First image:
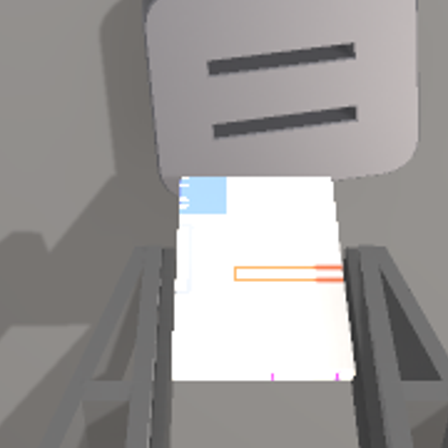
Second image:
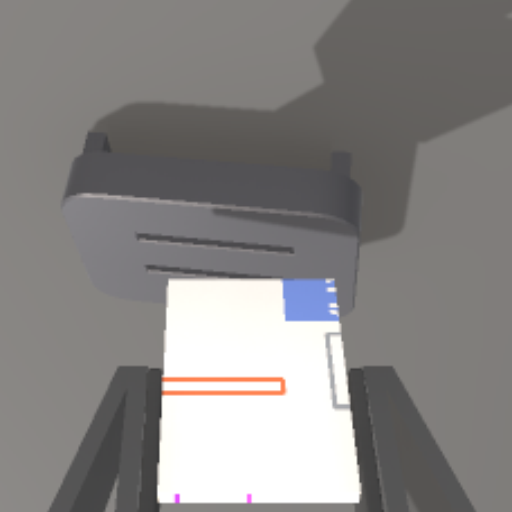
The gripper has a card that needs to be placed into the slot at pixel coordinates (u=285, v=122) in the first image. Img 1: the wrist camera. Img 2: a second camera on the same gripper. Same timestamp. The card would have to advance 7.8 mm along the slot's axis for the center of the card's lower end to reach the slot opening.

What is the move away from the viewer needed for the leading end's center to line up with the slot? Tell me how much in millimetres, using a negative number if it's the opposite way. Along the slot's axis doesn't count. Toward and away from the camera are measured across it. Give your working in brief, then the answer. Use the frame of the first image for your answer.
The first image: leading end at [255, 180], slot at [285, 122]
The second image: leading end at [250, 283], slot at [214, 244]
Let g be the gap along the axis, d the offset away from the first image's camera, and s the offset to the right in the first image
s ≈ -7.7 mm
In the first image it looks 6.5 mm out along the axis: 0.51 g + 0.86 d + 0.04 s = 6.5
In the second image it looks 4.7 mm out along the axis: 0.91 g - 0.39 d + 0.15 s = 4.7
Solving: g = 7.8 mm, d = 3.3 mm
Answer: -3.3

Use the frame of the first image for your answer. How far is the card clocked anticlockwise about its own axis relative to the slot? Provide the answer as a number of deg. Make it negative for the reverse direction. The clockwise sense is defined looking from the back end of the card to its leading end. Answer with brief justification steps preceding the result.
Across its leading end, its midline runs from [181, 180] to [330, 180]
Matched to the slot, that would run from [181, 182] to [330, 177]
So it's rolled about 3° clockwise
Answer: -3

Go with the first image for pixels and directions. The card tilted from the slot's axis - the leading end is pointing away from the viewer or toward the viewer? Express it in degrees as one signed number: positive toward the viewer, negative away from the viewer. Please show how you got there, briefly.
Leading end at [255, 180]
30 mm back along its center line: [262, 360]
If it were straight, that would be at [294, 308]
The difference has a component of 47.8 px away from the viewer
At about 6.27 px/mm, that's 47.8 / 6.27 = 7.6 mm
Its back end leans asin(7.6 / 30) = 15° that way, so its leading end points toward the viewer
Answer: 15

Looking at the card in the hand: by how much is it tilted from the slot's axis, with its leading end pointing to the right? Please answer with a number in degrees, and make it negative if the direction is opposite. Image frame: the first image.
12
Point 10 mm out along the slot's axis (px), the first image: [298, 154]
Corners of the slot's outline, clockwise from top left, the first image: [213, 125], [355, 107], [356, 120], [214, 139]
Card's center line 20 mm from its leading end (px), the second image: [255, 407]
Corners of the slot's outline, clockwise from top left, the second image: [136, 233], [293, 248], [293, 255], [139, 240]
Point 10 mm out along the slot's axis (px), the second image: [205, 307]
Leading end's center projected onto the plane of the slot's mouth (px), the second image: [256, 234]
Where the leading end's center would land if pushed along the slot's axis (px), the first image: [248, 154]
